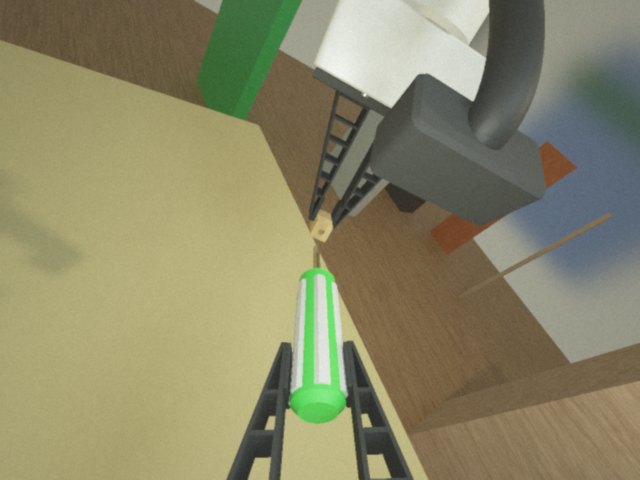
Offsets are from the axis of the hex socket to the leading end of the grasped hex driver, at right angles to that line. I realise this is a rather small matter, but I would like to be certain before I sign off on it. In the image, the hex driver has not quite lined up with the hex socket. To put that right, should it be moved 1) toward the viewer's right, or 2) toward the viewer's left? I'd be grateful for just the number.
1
